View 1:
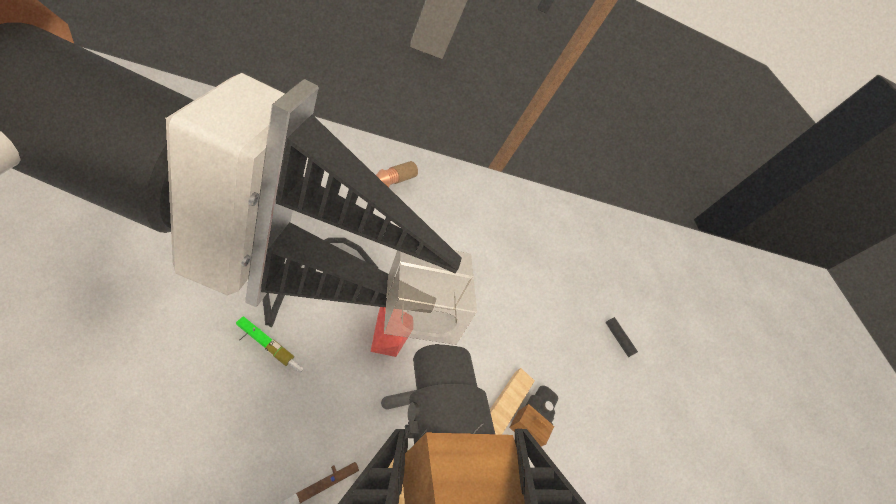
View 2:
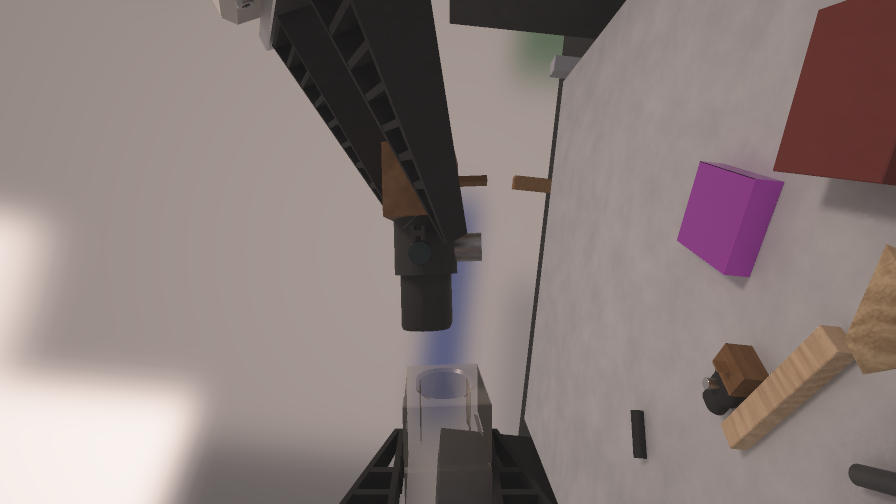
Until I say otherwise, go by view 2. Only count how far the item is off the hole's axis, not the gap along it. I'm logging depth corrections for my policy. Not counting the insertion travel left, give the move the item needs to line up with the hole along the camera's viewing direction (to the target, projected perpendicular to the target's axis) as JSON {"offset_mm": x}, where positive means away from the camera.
{"offset_mm": -2.9}

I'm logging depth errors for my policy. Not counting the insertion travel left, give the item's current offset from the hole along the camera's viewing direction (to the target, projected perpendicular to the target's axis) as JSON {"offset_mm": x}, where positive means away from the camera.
{"offset_mm": 2.9}

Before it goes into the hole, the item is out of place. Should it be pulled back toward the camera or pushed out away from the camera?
Pulled back

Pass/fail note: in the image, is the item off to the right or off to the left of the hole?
Off to the left

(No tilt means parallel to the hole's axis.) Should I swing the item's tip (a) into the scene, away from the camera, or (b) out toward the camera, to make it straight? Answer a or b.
a

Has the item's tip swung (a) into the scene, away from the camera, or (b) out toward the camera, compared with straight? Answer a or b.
b

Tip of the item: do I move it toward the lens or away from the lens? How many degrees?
Away from the lens, 7°
